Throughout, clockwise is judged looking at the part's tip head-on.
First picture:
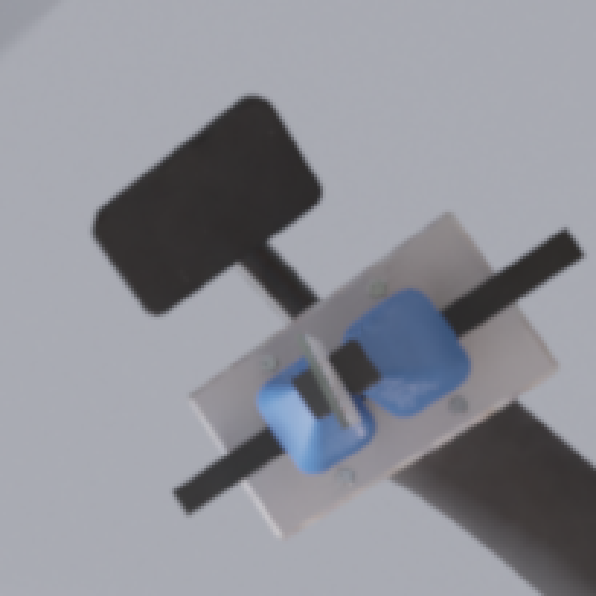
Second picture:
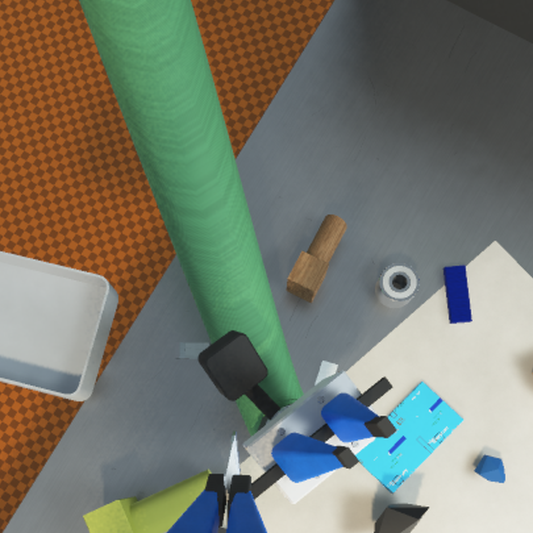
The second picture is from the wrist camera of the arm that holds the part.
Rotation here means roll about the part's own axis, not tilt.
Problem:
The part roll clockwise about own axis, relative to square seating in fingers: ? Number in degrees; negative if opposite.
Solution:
7
